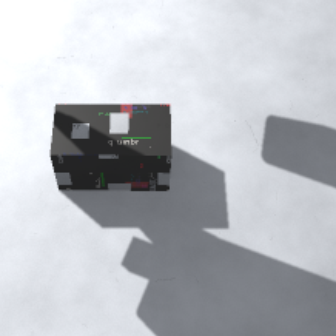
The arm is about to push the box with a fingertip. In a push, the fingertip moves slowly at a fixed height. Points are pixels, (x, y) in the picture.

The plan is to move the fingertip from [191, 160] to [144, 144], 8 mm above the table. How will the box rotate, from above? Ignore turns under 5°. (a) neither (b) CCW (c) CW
b
